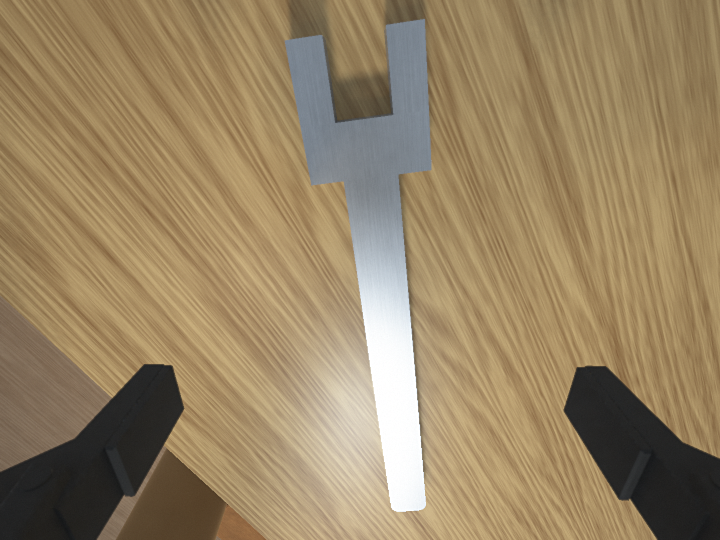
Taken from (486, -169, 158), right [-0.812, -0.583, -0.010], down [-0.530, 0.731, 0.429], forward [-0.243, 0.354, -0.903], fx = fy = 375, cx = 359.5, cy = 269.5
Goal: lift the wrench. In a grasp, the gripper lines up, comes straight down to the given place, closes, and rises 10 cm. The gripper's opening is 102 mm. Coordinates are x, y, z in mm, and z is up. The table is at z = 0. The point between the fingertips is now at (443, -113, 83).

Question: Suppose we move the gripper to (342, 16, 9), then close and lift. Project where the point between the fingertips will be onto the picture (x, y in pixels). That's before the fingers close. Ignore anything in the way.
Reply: (378, 505)

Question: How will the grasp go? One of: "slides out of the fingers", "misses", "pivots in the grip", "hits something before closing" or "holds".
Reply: pivots in the grip
